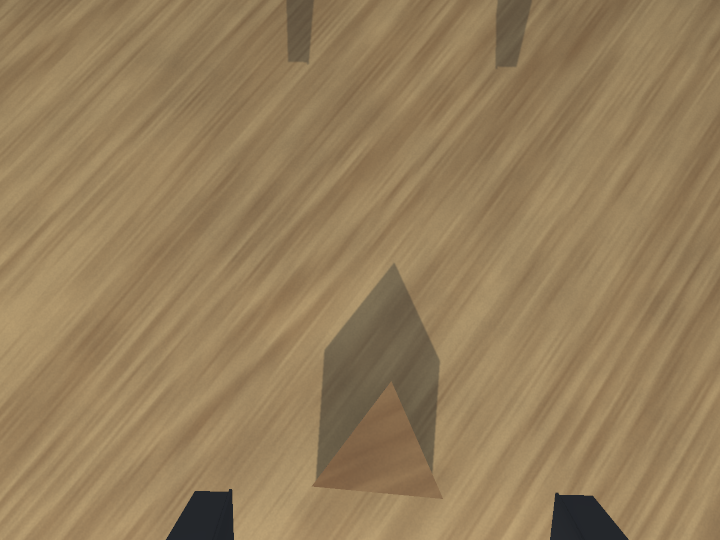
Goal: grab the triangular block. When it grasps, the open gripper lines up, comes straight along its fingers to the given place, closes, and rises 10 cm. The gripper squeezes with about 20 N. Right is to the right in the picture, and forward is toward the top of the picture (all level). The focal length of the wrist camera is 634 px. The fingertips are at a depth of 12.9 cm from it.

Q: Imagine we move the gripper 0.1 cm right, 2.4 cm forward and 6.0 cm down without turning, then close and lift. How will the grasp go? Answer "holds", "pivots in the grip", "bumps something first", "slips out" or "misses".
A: misses

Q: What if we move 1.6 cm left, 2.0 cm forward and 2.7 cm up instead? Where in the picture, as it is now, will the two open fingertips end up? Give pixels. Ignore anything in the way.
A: [113, 410] and [497, 415]

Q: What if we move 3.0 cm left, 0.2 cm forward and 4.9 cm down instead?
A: [156, 489] and [390, 491]

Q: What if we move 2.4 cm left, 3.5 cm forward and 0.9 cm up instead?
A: [115, 335] and [434, 339]

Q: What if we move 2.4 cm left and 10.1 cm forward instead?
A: [156, 73] and [423, 79]

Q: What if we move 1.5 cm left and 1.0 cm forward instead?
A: [164, 465] and [478, 468]

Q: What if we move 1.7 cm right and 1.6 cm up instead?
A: [311, 525] and [672, 529]

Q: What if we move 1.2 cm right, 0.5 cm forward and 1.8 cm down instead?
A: [299, 483] and [577, 486]
